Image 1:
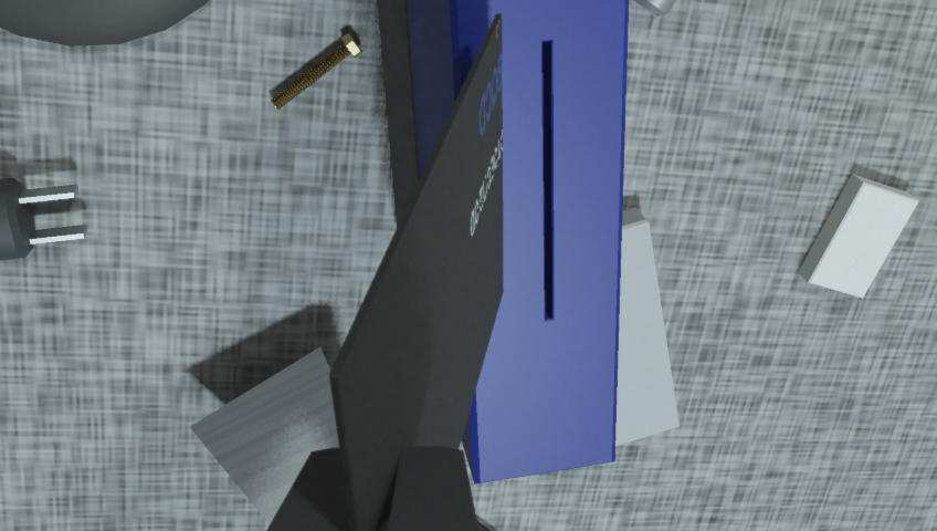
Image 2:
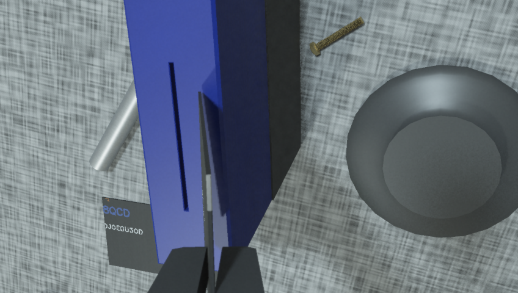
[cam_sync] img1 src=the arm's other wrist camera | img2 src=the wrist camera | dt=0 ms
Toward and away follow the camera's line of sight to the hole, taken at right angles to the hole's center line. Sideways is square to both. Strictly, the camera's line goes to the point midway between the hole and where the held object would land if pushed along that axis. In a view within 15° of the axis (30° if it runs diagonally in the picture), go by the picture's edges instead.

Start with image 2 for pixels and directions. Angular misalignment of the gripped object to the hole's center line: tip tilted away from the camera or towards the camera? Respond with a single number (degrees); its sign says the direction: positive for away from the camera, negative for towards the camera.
21
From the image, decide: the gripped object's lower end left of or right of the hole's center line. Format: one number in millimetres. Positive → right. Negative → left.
12.8
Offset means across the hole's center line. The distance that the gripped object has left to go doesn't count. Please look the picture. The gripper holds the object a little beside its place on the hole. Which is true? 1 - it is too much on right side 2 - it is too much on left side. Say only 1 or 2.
1
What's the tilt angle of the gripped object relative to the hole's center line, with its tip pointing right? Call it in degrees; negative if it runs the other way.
-11
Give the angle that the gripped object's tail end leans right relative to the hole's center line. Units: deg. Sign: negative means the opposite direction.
11
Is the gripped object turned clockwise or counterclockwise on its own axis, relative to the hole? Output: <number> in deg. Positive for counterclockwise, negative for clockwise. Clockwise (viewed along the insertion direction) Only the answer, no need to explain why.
-1
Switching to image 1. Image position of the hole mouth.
(548, 190)
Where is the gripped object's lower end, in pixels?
(500, 164)
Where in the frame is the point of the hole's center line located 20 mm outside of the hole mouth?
(579, 237)
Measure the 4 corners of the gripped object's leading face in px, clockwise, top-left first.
(496, 21), (502, 21), (503, 284), (498, 284)
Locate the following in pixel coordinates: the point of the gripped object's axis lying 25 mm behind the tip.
(472, 245)
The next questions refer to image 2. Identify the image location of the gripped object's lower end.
(202, 171)
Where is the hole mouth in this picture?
(179, 141)
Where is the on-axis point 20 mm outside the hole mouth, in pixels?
(153, 165)
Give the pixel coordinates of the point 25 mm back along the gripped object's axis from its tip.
(204, 197)
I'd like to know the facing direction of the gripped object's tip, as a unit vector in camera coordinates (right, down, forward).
[-0.12, -0.26, 0.96]
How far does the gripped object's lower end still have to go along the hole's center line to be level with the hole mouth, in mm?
5.1 mm
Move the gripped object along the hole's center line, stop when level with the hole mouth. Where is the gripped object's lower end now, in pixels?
(207, 165)
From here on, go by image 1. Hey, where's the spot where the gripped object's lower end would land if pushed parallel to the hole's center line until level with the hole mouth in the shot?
(494, 153)
